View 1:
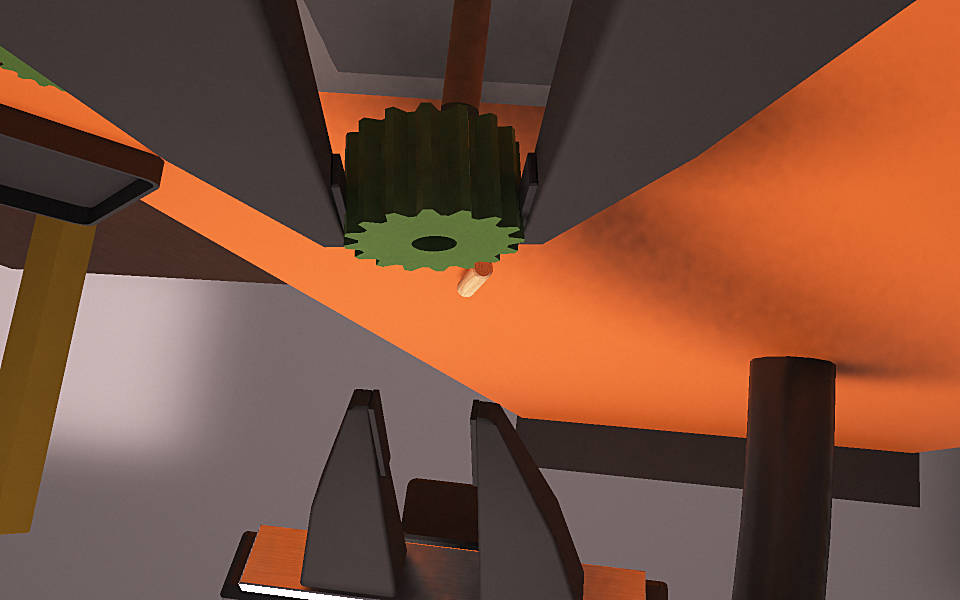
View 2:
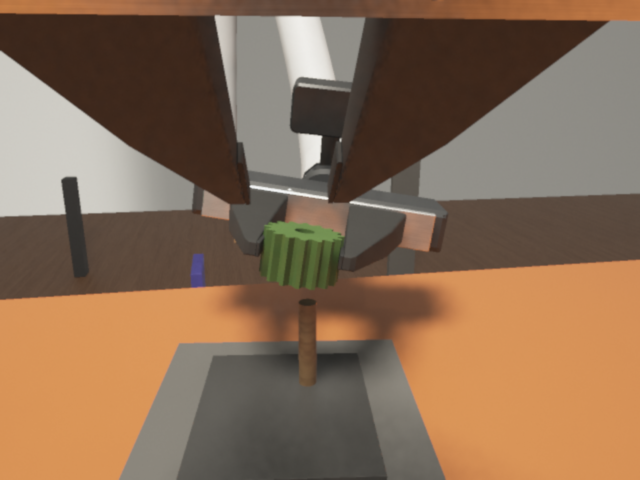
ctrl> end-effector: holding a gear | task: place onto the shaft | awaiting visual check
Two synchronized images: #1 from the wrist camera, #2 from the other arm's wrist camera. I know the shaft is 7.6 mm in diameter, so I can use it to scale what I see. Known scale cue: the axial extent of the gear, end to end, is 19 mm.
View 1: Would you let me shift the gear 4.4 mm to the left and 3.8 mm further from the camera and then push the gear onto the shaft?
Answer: Not yet. That move goes the wrong way. Swing the gear's tail end 8° to the left and 4° further from the camera, pivoting on its leading end. Shift the gear 4.4 mm to the right and 3.8 mm further from the camera. Then push it straight on.
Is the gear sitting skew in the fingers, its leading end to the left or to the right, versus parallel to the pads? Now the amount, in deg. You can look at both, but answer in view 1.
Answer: 0°
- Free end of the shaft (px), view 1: (459, 111)
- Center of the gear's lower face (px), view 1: (432, 147)
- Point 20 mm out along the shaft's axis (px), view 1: (448, 207)
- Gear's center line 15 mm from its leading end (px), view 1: (433, 221)
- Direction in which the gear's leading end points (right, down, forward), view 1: [-0.04, -0.96, 0.27]
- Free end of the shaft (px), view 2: (307, 302)
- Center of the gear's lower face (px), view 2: (298, 276)
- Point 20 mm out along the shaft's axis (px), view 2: (307, 256)
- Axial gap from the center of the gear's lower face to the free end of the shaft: 9.8 mm
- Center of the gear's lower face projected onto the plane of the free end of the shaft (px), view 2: (298, 298)
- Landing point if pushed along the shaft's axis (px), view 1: (438, 99)
